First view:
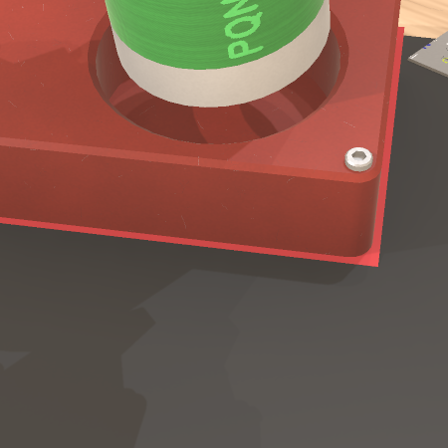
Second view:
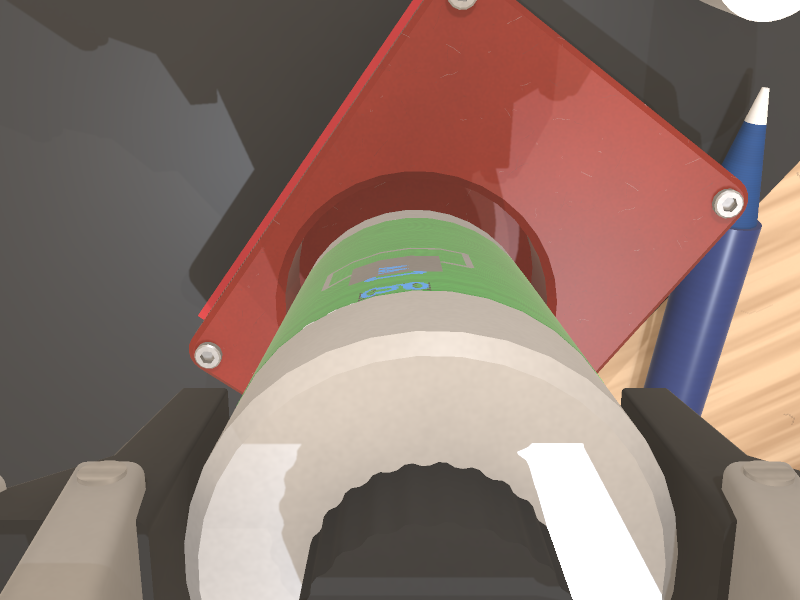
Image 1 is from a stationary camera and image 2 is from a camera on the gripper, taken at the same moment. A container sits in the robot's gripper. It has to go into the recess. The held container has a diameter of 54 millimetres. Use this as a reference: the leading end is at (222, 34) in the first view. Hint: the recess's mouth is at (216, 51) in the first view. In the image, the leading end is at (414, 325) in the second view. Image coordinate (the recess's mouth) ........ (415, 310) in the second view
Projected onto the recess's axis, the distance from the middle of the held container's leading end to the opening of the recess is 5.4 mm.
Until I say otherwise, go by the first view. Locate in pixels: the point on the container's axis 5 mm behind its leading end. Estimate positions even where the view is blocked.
(220, 19)

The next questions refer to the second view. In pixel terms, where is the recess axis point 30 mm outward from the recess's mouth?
(416, 365)

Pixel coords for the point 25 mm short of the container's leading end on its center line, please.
(416, 358)

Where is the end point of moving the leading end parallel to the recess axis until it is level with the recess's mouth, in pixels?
(414, 316)

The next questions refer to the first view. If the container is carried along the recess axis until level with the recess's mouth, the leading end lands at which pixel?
(222, 49)

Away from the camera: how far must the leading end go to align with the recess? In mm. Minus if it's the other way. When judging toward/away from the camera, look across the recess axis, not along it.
-0.4

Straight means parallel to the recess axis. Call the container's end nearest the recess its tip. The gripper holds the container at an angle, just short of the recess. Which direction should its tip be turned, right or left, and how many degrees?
Left, 7 degrees

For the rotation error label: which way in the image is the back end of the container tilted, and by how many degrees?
Left, 7°

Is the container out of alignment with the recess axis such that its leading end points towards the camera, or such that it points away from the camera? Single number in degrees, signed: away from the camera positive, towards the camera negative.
2

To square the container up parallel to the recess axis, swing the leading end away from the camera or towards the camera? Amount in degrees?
2 deg towards

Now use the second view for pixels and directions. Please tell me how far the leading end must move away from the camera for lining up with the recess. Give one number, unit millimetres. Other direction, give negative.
-1.5

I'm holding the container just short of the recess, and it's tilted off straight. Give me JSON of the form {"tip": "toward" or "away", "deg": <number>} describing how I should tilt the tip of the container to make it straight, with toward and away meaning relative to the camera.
{"tip": "toward", "deg": 7}

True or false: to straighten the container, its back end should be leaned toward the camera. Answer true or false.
false

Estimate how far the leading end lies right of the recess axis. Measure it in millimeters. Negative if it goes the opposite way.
-0.3
